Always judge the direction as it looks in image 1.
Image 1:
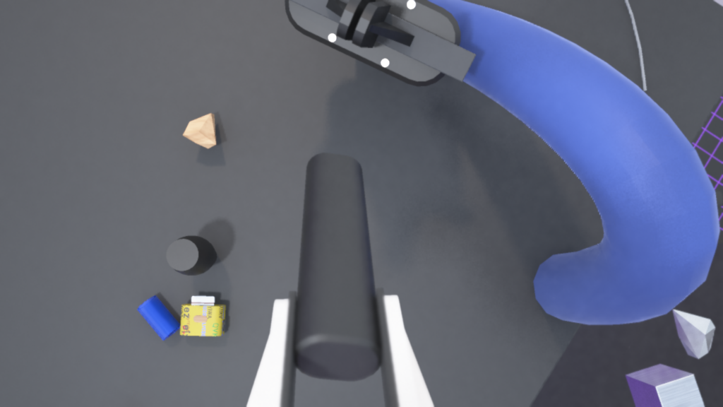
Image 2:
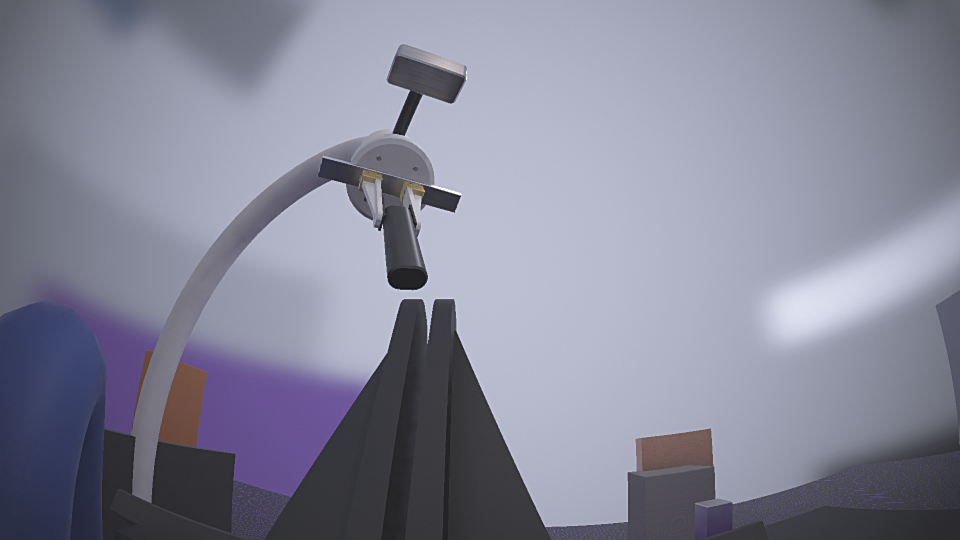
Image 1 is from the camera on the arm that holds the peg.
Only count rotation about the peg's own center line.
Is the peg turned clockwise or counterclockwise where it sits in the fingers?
clockwise

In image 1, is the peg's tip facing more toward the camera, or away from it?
away
